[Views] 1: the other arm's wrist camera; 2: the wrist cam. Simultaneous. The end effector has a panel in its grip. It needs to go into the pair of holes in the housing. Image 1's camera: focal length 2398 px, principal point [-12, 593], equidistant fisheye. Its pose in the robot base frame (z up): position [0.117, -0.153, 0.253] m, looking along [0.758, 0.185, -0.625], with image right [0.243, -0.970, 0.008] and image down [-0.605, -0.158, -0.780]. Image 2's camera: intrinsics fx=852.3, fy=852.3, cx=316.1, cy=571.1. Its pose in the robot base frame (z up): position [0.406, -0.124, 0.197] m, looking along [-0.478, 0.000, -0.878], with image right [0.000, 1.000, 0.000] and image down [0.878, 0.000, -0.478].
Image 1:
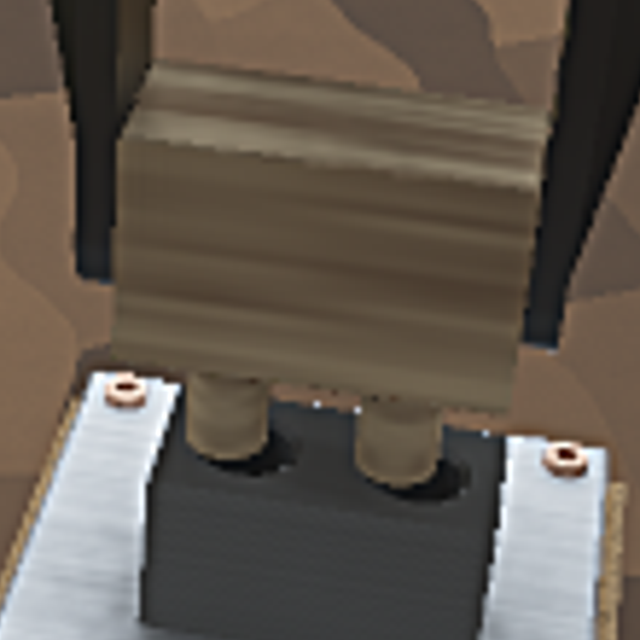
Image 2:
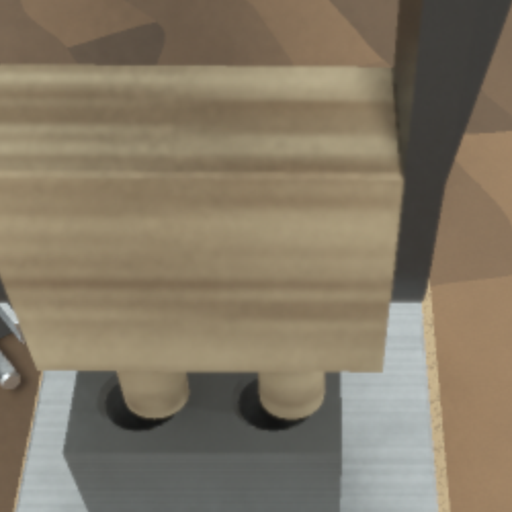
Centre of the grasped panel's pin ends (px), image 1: [310, 451]
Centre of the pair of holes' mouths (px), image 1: [333, 457]
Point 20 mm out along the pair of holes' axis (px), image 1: [350, 299]
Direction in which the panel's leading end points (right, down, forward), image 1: [0.00, 0.77, 0.64]
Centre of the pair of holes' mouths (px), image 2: [206, 398]
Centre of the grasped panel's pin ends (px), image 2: [224, 396]
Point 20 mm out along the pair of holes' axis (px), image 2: [187, 287]
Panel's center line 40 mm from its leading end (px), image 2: [189, 120]
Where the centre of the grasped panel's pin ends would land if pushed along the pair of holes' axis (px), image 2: [225, 397]
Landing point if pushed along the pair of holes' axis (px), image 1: [309, 454]
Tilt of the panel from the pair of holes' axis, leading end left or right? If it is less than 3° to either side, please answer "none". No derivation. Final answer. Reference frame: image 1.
none
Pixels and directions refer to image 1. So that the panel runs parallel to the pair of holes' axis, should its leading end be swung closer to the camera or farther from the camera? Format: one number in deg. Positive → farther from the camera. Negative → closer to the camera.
-1
